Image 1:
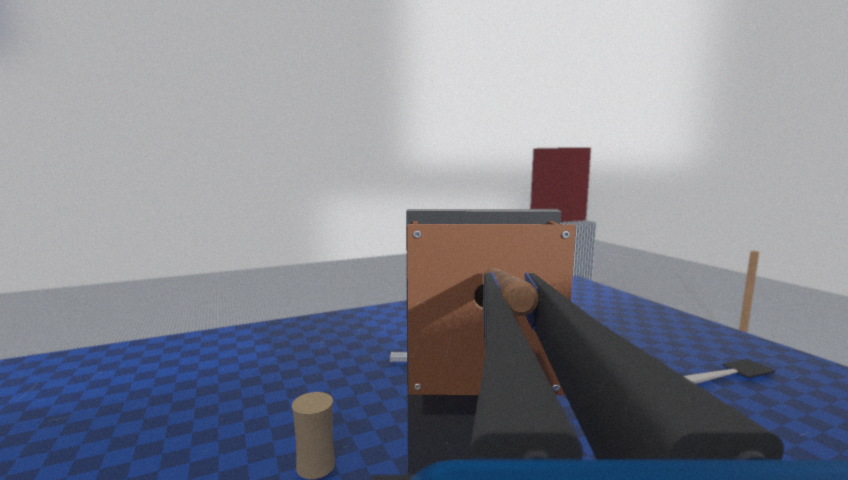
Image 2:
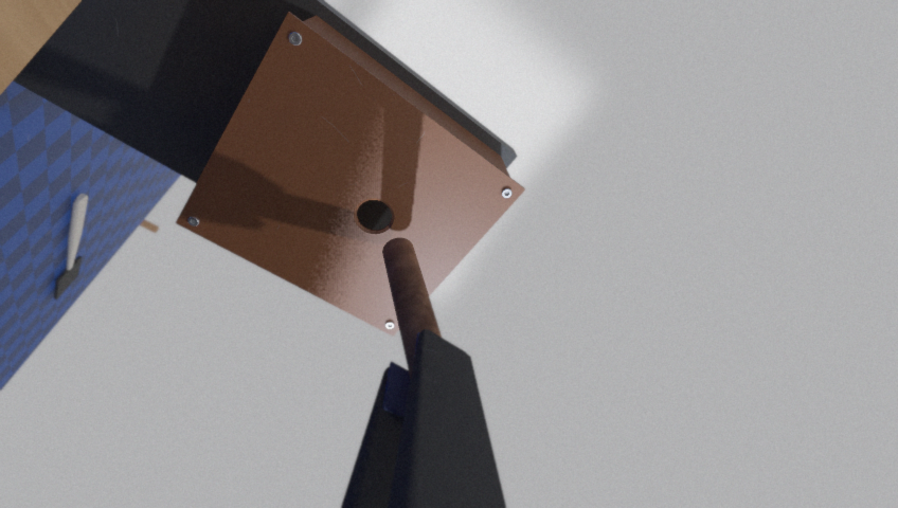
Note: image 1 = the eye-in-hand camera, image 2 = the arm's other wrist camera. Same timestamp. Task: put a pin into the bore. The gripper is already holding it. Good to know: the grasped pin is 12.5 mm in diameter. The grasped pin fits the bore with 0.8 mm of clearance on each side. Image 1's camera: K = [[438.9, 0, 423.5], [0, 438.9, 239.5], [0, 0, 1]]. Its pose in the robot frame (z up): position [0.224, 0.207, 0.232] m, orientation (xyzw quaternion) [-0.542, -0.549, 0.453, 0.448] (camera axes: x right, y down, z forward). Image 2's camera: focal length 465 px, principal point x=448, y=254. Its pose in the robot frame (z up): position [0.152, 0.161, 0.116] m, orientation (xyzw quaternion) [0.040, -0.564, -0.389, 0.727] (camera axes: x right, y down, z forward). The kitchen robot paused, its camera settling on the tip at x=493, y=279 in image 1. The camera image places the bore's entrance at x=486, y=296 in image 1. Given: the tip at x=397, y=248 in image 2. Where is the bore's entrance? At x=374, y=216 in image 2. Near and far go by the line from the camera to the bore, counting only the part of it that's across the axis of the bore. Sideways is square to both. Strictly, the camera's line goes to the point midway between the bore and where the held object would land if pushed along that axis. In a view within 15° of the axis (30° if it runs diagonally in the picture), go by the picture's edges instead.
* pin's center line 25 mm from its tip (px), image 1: x=498, y=283
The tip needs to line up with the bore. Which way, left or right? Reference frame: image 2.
left
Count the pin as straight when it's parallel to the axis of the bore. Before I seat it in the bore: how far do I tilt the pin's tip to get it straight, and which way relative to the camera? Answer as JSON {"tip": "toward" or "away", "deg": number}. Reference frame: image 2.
{"tip": "away", "deg": 4}
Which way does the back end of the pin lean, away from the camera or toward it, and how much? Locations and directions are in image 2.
Away from the camera, 4 degrees.
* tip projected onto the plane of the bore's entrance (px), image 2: x=398, y=237
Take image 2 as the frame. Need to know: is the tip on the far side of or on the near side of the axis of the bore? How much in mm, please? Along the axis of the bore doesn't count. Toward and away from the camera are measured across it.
8 mm to the far side
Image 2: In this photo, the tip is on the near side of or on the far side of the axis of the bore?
far side
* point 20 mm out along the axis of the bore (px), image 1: x=491, y=308
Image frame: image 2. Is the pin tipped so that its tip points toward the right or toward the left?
Its tip points toward the left.
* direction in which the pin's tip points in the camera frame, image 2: [-0.24, -0.58, 0.78]
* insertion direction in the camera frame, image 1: [0.01, -0.19, 0.98]
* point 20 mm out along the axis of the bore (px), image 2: x=369, y=241
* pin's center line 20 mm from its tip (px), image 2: x=405, y=279
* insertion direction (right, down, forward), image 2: [-0.06, -0.52, 0.85]
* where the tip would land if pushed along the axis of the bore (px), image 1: x=491, y=274
